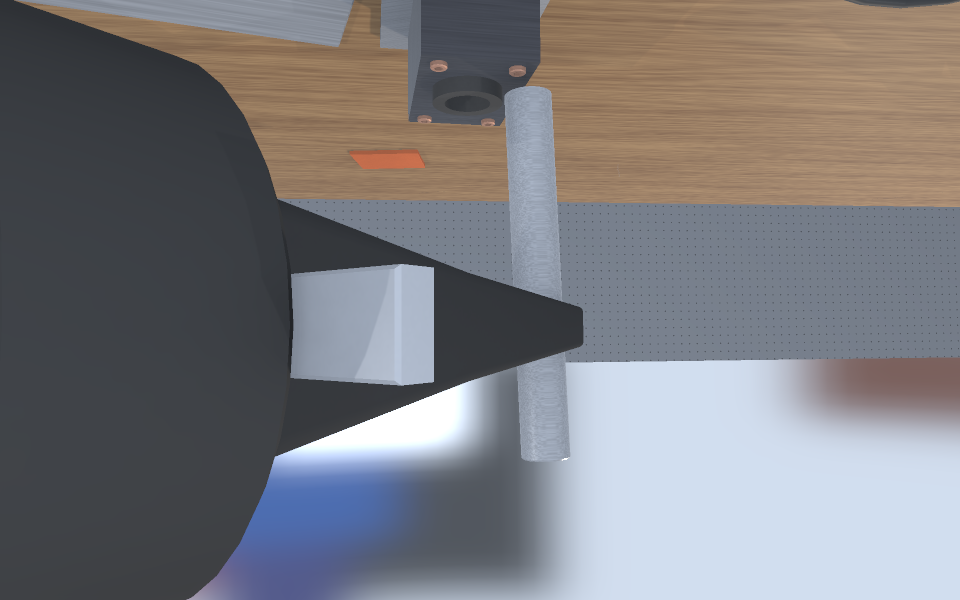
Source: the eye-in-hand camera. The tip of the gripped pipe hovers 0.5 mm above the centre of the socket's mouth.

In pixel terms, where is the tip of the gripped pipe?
[527, 95]
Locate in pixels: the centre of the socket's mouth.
[467, 104]
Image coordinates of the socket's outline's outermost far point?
[468, 111]
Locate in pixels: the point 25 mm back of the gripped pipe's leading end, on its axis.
[531, 175]
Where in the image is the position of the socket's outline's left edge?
[444, 104]
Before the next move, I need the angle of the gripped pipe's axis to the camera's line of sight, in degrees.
68
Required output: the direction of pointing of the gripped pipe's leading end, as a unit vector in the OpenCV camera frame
[-0.04, -1.00, 0.07]
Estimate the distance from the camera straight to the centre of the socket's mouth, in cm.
21.4 cm
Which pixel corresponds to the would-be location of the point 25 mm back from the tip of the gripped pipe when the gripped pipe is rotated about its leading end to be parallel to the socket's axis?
[528, 176]
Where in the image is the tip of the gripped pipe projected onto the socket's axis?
[467, 105]
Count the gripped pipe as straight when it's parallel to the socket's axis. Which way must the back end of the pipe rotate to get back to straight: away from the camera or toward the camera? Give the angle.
Away from the camera, 2°
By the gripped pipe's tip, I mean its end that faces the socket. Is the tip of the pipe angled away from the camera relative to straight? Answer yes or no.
yes
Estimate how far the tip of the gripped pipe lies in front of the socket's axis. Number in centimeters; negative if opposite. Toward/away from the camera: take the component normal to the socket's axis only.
0.8
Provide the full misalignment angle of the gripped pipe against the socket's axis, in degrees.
3
